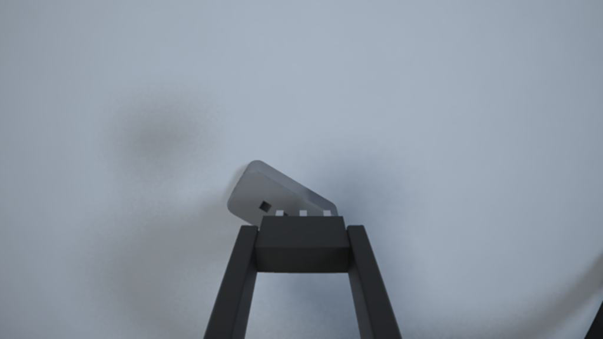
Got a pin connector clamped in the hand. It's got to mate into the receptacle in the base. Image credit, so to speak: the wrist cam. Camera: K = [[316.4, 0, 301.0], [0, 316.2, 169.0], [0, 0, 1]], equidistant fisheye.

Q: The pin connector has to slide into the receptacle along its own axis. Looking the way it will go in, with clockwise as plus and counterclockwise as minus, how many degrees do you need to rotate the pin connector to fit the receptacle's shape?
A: +33°

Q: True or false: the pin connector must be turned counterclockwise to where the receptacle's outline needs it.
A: False

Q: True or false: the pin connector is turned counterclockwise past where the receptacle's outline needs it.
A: True

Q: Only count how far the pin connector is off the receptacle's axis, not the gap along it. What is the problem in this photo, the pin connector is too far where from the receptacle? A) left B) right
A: B

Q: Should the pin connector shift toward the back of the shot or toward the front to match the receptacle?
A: Toward the back

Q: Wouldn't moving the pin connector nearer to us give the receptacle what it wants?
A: No
